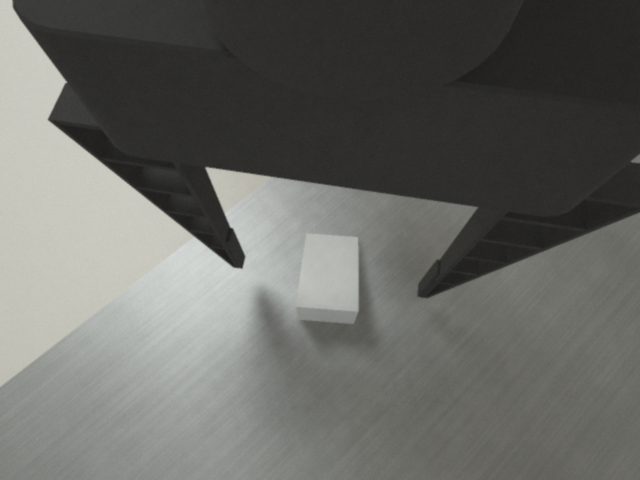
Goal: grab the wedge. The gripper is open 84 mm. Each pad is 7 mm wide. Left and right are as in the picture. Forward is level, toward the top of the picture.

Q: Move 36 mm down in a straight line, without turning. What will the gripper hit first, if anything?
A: The table
